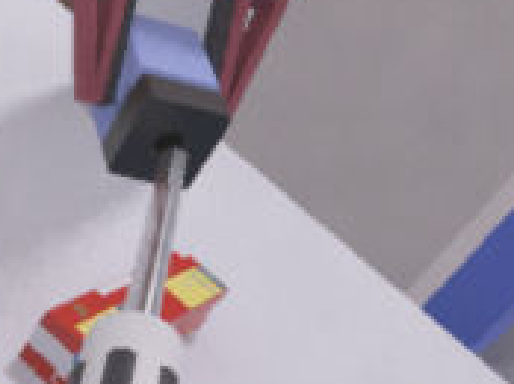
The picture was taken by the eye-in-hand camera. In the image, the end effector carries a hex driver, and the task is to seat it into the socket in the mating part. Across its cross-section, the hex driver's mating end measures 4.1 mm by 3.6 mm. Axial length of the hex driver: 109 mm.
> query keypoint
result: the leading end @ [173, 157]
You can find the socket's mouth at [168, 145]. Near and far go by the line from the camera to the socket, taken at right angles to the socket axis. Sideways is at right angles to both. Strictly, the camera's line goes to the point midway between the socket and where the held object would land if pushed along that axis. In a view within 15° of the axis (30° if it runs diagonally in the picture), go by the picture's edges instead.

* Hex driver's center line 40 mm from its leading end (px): [136, 335]
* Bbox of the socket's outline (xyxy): [152, 133, 185, 158]
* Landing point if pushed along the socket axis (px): [169, 145]
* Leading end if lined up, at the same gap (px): [172, 157]
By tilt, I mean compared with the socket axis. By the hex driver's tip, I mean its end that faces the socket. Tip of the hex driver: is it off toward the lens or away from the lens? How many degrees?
Away from the lens, 13°
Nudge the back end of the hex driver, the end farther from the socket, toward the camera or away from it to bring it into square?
Away from it
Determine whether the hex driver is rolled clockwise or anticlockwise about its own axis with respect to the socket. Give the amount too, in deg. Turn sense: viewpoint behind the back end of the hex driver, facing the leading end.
Can't tell exactly from this view: probably between 17 degrees anticlockwise and 49 degrees anticlockwise. I'd look again from closer, or from another side.
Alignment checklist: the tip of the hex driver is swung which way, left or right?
right
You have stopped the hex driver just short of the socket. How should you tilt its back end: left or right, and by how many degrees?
Right, 15°
